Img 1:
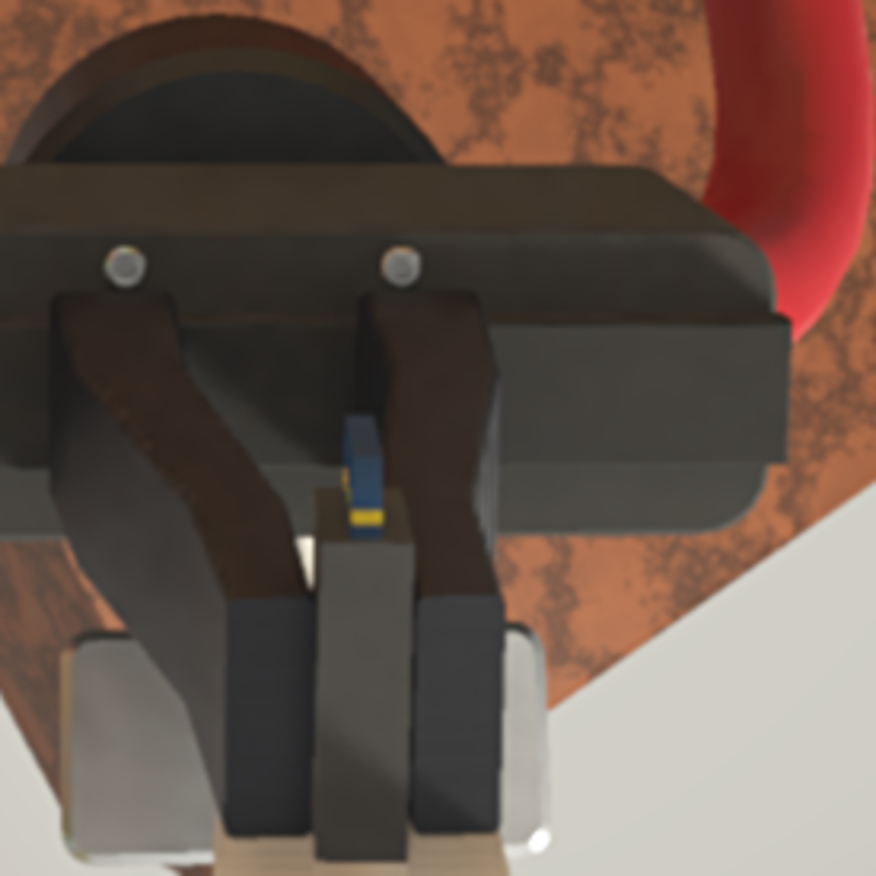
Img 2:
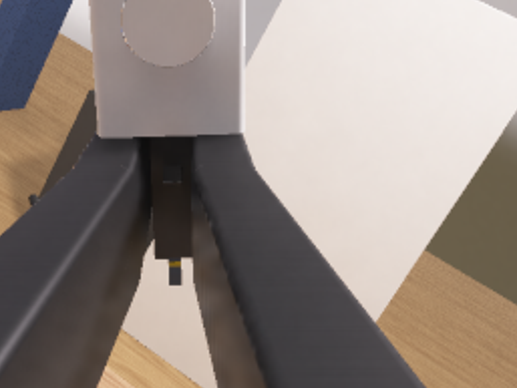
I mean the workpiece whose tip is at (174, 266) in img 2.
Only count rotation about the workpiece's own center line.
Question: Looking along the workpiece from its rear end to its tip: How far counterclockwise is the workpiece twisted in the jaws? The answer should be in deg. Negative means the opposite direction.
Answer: +4
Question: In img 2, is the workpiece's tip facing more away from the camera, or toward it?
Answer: Away
